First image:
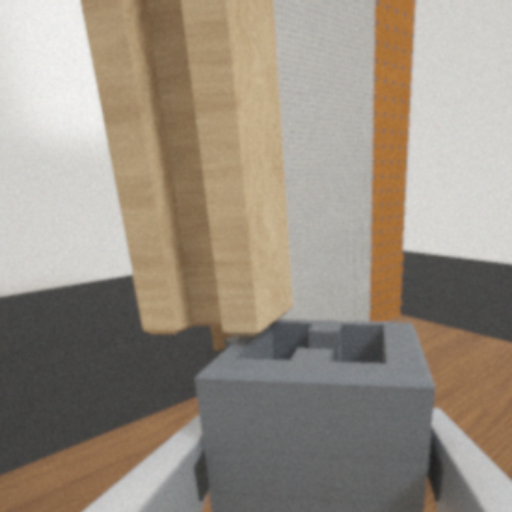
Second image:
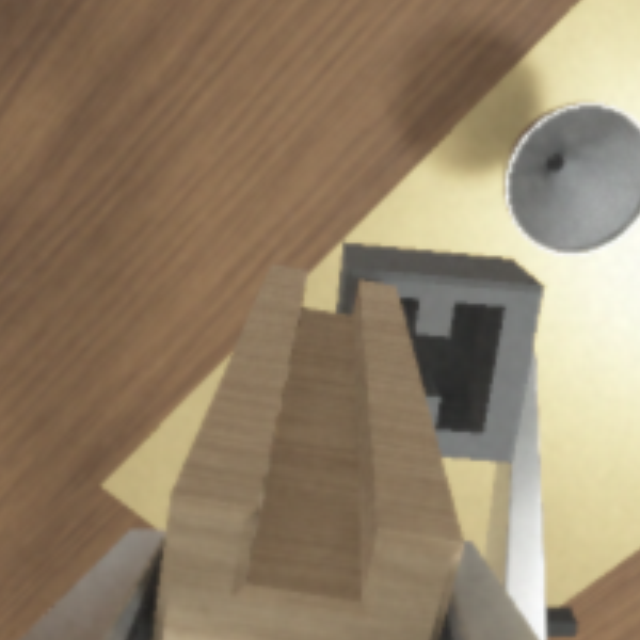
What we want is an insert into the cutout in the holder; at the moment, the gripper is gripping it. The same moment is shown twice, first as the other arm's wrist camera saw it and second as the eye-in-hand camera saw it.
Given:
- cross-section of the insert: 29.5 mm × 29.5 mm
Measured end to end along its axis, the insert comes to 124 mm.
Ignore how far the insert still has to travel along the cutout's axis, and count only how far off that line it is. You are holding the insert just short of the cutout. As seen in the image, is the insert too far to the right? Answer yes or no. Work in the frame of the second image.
No

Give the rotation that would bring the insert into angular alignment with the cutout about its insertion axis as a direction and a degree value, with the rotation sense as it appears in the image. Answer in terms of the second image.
anticlockwise 4.6 deg

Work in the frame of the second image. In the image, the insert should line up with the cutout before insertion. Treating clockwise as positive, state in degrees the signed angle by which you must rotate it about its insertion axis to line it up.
-4.6°

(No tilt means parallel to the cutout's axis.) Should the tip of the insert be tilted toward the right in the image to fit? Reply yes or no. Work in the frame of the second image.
no

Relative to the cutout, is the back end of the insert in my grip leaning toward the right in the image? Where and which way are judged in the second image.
No

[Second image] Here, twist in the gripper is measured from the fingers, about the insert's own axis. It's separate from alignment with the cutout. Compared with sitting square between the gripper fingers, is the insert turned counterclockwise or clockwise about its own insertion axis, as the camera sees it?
Clockwise

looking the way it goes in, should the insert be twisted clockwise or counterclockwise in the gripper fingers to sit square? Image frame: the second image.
counterclockwise

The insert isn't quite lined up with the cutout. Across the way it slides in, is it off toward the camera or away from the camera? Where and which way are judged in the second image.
toward
